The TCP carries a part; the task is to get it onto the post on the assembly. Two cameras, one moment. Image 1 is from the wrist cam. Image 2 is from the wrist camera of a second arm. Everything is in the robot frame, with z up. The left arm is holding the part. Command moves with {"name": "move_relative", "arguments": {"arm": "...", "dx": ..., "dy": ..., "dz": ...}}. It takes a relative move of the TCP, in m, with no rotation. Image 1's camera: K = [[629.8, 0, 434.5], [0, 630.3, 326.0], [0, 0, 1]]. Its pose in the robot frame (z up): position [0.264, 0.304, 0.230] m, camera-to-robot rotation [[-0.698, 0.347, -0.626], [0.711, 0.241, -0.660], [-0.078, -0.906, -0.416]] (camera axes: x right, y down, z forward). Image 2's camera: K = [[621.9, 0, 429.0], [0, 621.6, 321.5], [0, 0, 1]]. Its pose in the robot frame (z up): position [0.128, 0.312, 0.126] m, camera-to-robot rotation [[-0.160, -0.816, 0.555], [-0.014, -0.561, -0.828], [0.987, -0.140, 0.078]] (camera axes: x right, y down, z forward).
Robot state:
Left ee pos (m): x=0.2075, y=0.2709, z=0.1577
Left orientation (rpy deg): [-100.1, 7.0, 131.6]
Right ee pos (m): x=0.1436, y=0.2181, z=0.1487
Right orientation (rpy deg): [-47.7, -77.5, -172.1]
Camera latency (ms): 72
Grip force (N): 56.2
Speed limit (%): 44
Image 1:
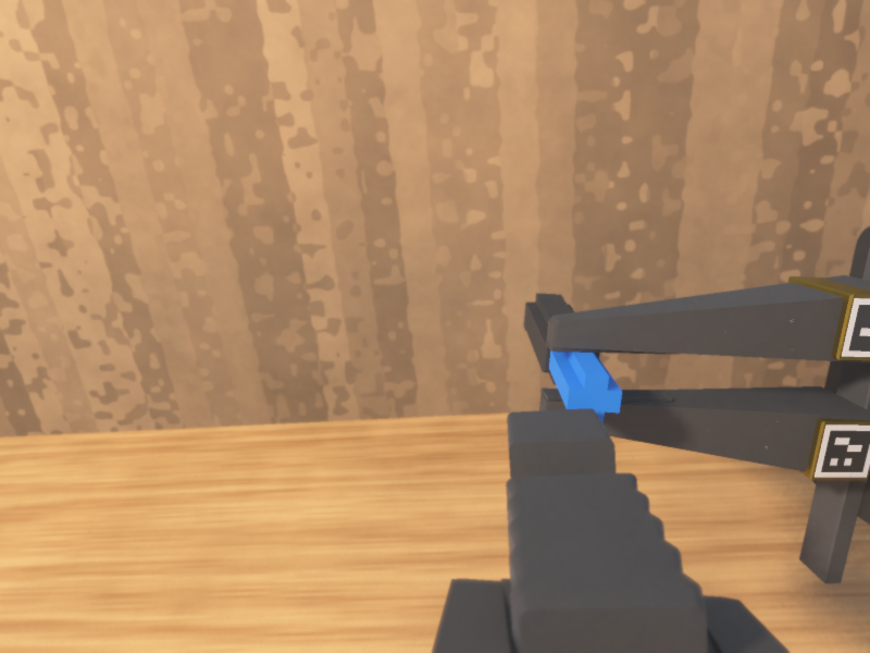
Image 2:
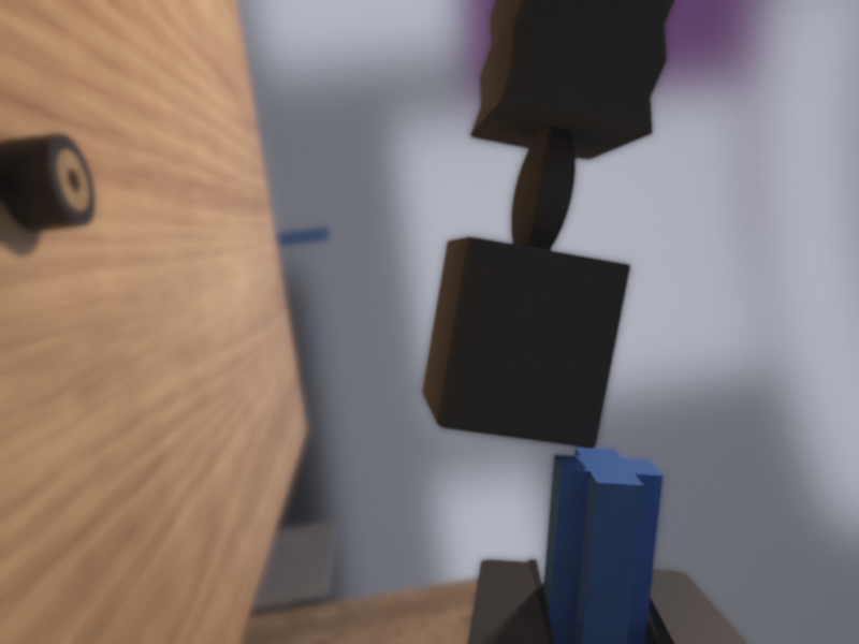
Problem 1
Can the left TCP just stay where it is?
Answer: {"name": "move_relative", "arguments": {"arm": "left", "dx": 0.0000, "dy": 0.0000, "dz": 0.0000}}

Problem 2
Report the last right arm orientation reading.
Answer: [-47.7, -77.5, -172.1]

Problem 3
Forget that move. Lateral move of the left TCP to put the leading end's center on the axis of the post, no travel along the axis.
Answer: {"name": "move_relative", "arguments": {"arm": "left", "dx": -0.0084, "dy": 0.0060, "dz": 0.0112}}
